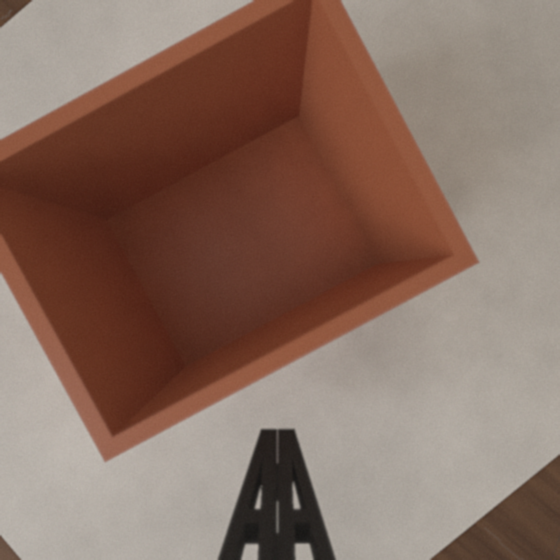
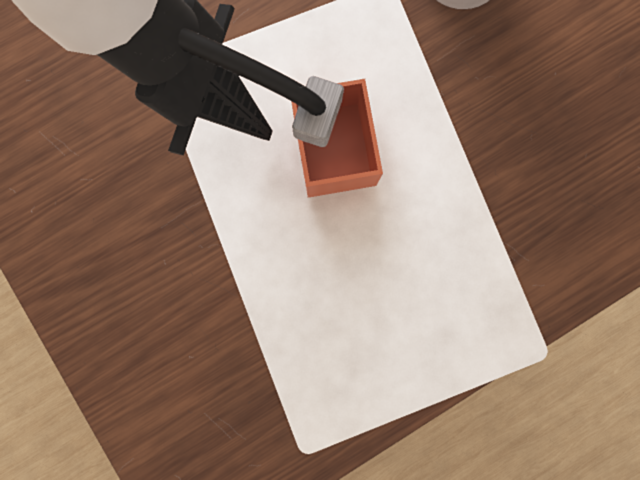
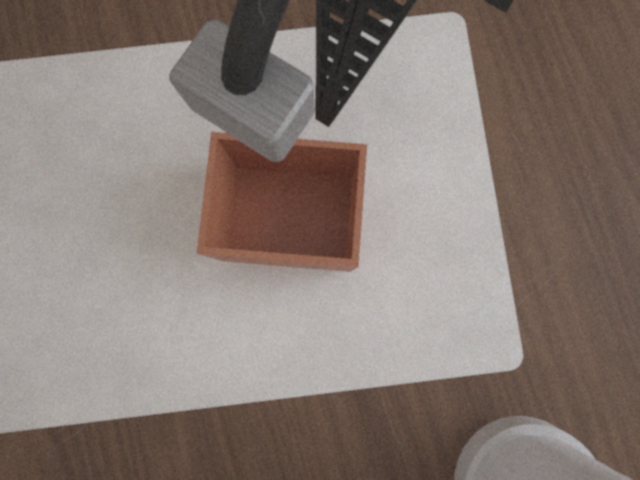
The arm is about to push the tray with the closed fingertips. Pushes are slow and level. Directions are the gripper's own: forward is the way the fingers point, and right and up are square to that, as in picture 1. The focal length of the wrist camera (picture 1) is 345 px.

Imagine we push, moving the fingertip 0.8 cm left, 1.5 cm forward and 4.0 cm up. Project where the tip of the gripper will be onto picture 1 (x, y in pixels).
(251, 304)

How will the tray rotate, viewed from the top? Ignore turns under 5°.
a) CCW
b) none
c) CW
b

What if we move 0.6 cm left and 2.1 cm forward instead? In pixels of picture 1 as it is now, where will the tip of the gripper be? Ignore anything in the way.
(261, 393)

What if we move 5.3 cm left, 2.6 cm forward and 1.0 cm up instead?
(138, 363)

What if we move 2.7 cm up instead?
(276, 366)
